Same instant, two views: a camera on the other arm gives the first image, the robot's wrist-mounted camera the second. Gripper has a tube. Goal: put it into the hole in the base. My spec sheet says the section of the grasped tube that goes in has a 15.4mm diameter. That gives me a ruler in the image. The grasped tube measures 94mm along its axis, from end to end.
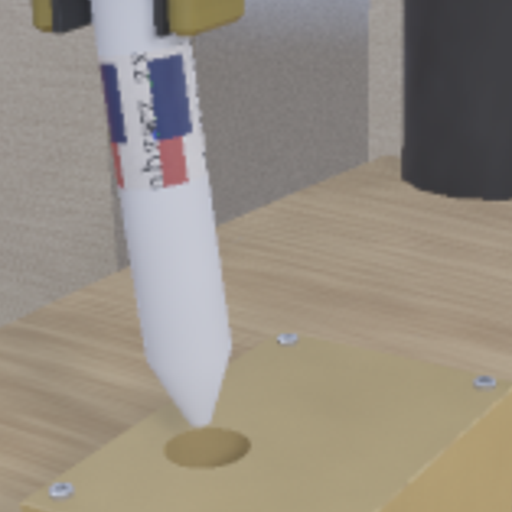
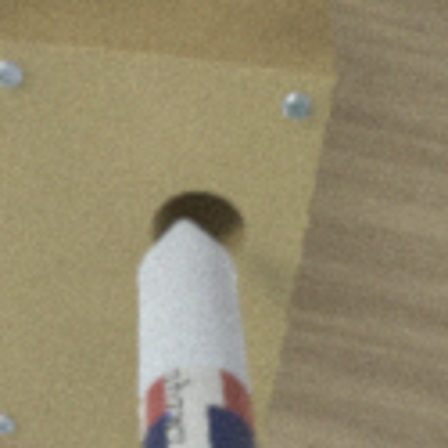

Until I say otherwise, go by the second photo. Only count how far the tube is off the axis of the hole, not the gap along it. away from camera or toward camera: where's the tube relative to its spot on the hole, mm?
toward camera, 5.0 mm

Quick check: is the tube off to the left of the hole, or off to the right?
It's off to the left.

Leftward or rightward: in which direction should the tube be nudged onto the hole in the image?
Rightward

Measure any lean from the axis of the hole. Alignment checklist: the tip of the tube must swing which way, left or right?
right

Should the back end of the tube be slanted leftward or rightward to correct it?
It should be slanted leftward.

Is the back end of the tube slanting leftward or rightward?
It slants rightward.
